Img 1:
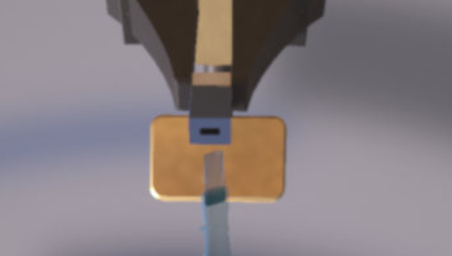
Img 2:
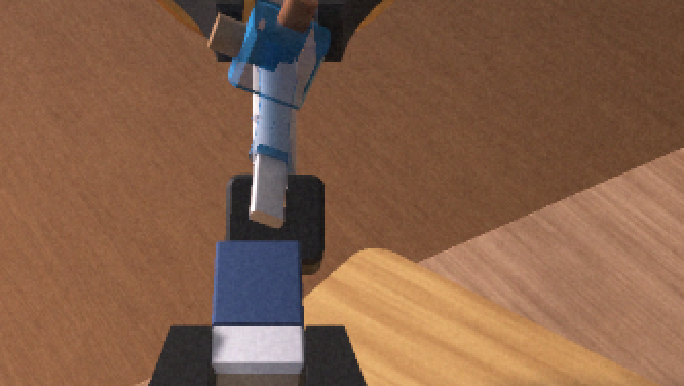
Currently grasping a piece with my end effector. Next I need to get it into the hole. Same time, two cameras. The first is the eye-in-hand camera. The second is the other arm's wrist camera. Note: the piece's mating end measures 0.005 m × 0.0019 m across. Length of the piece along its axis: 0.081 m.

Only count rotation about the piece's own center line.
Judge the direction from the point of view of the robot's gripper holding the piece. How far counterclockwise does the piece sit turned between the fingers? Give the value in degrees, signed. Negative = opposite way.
20.9
